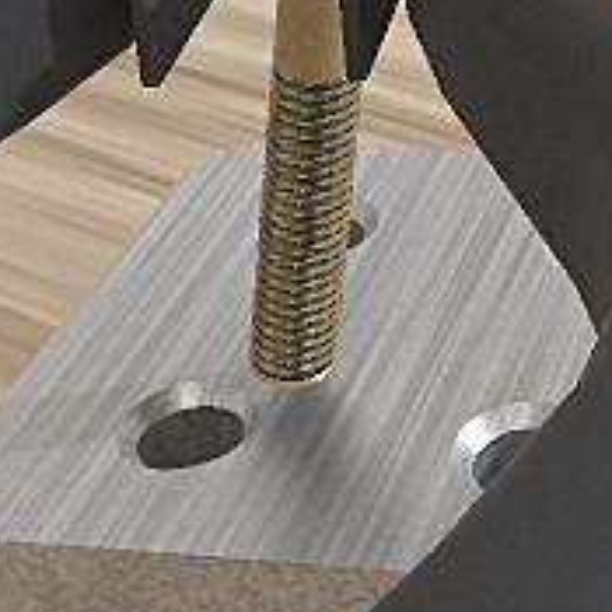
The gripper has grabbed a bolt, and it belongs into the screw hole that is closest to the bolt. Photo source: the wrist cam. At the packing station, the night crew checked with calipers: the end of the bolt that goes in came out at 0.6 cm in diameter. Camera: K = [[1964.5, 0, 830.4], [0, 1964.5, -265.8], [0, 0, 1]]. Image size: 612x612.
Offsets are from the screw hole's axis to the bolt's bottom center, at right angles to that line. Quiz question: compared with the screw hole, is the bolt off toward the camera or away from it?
Away from it

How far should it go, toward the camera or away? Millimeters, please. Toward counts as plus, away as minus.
+1.6 mm

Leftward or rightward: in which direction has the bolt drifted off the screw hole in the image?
Rightward

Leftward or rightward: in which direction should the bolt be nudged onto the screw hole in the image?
Leftward

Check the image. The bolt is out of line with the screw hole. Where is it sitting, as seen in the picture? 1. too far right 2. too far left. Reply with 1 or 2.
1

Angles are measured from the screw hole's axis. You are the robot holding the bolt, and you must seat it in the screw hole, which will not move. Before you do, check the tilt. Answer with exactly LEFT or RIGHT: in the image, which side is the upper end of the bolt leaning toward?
RIGHT
